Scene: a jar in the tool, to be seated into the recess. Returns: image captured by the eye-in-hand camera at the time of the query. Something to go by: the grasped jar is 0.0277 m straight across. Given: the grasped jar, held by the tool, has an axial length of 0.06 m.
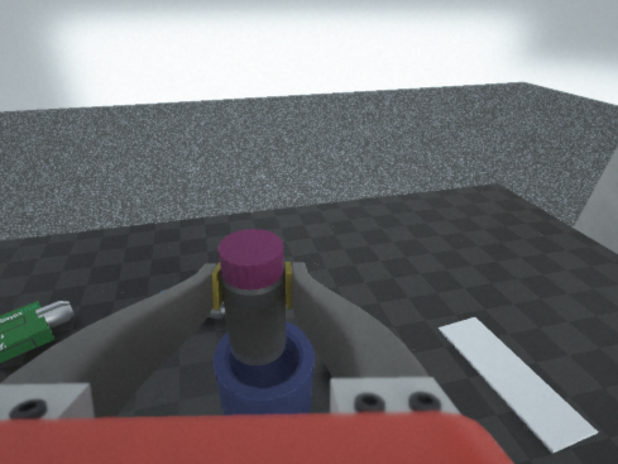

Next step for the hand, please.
It's lined up and straight, so push it straight in.
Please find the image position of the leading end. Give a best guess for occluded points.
(258, 344)
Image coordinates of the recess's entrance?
(264, 354)
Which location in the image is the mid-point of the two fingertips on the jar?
(255, 278)
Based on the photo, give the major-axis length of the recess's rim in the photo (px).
71
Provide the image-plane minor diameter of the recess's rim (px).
57
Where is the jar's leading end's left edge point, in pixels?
(234, 347)
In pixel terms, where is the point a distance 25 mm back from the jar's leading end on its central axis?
(255, 308)
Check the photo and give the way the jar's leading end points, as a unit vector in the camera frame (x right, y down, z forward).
[0.01, 0.81, 0.59]
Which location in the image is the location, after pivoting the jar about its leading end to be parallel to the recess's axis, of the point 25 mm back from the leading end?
(255, 308)
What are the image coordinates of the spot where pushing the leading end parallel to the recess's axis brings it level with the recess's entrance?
(258, 352)
